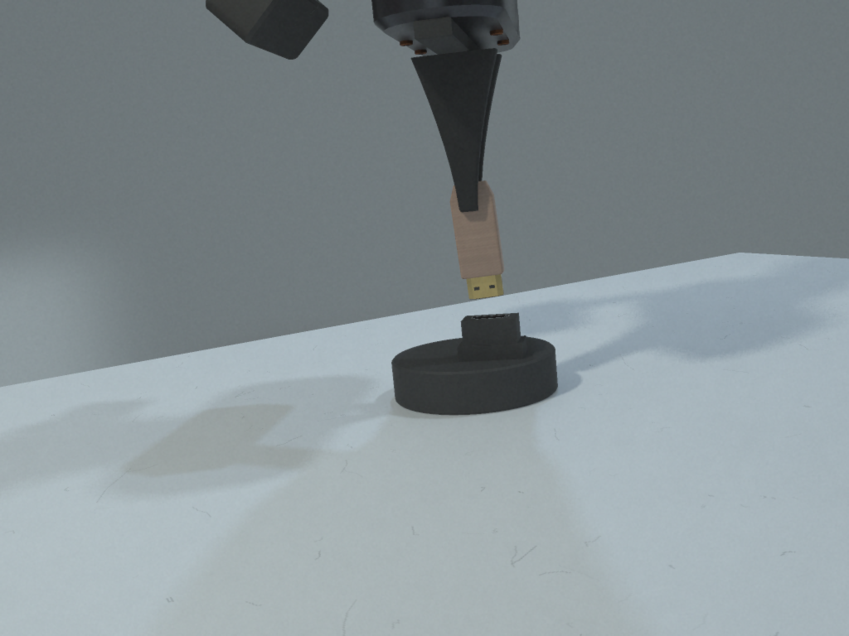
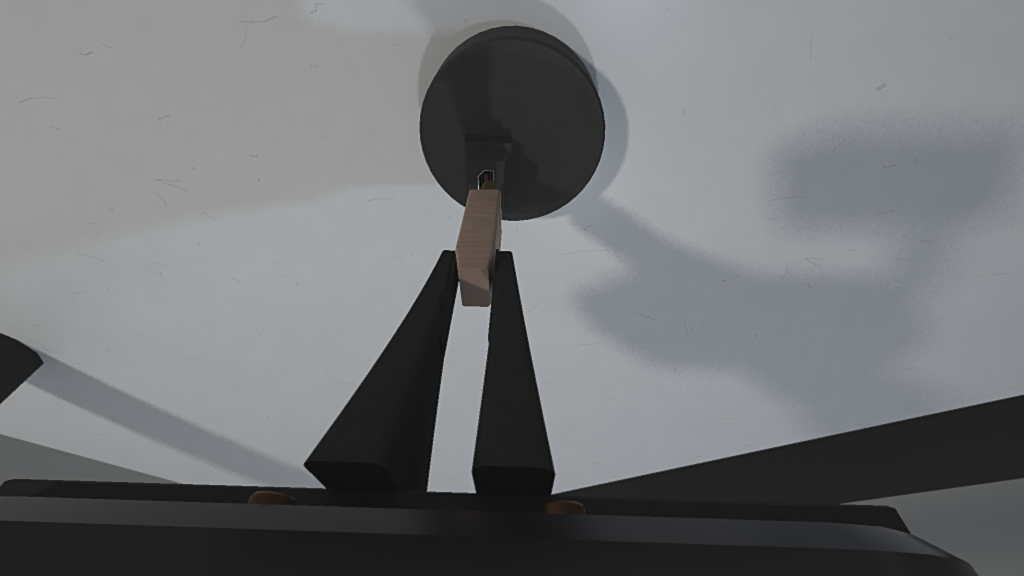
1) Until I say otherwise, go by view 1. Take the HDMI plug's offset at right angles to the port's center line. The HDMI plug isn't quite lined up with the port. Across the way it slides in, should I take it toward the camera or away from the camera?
toward
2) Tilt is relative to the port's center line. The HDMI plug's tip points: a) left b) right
b
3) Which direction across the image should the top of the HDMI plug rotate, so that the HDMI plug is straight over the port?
Right
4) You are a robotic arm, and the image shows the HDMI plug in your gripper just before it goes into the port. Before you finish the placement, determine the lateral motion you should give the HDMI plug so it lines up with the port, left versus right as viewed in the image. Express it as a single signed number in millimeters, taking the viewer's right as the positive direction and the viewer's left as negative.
+0.8 mm
